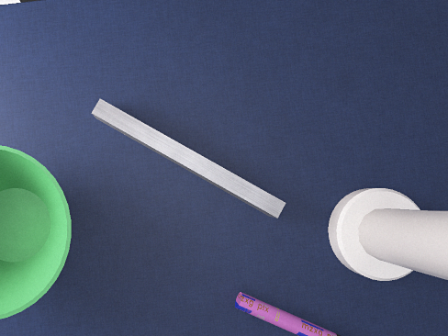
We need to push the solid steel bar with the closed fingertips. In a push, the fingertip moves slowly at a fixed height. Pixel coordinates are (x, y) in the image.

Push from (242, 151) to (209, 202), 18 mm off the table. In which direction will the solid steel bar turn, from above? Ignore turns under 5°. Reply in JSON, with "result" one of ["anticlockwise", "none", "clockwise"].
{"result": "clockwise"}

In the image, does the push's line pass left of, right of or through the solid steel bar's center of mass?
Right of it

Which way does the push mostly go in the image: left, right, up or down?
down
